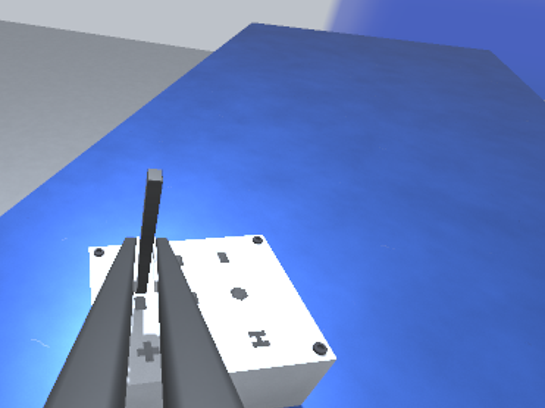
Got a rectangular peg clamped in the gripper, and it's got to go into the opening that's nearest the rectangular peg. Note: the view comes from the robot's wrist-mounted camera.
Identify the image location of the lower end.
[140, 287]
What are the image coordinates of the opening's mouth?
[140, 303]
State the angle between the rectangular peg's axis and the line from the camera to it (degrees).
39.4 degrees
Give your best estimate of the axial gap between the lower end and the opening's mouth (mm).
11.4 mm
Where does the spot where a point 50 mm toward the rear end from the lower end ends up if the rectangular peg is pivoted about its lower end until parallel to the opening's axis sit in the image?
[143, 201]
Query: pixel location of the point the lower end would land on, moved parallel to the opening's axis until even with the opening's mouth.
[140, 303]
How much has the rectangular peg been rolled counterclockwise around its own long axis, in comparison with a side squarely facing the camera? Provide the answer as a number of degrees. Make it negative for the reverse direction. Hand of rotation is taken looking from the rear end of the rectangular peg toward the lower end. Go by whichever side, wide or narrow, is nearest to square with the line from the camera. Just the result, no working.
4.5
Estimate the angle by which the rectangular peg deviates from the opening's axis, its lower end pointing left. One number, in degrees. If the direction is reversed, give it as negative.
3.5
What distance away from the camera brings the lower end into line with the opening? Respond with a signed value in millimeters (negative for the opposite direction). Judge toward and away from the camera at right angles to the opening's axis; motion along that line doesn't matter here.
0.0
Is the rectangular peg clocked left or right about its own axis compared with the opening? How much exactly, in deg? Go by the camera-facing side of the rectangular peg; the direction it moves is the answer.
left, 8.9 degrees
